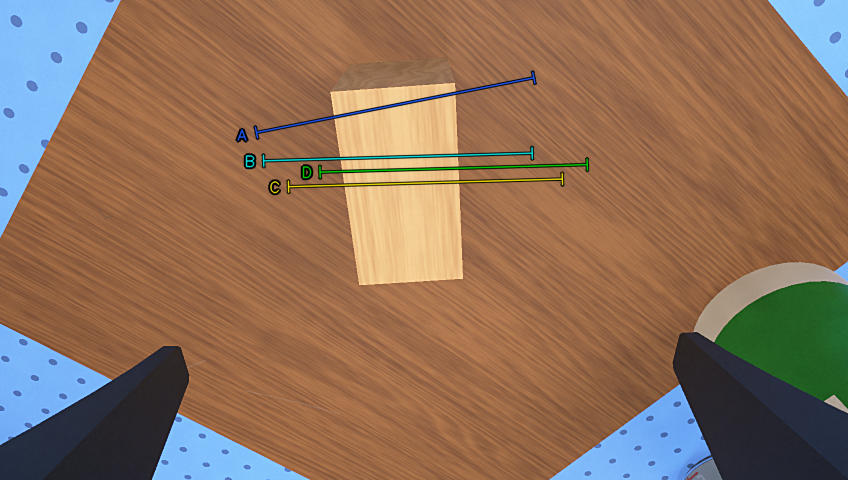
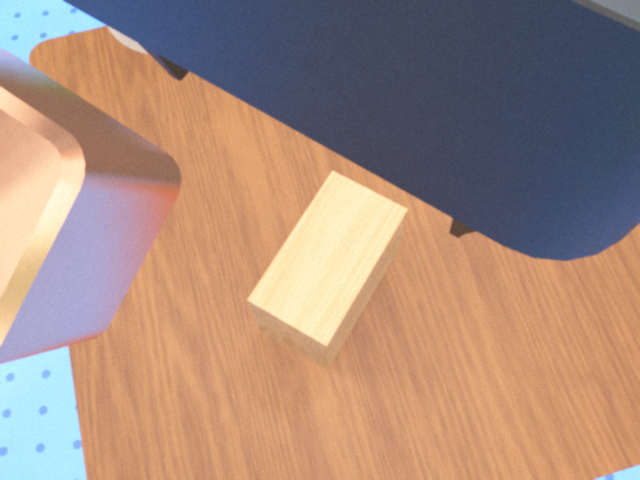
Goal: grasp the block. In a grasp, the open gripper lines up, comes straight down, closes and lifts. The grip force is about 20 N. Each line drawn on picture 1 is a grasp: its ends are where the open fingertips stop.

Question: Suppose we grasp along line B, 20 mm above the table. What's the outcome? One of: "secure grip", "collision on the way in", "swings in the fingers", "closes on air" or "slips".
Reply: secure grip
